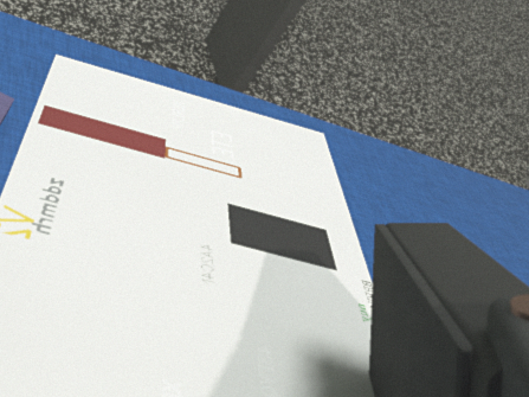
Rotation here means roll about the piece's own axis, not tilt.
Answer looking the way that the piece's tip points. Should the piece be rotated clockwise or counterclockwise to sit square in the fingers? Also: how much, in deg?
counterclockwise, 19°
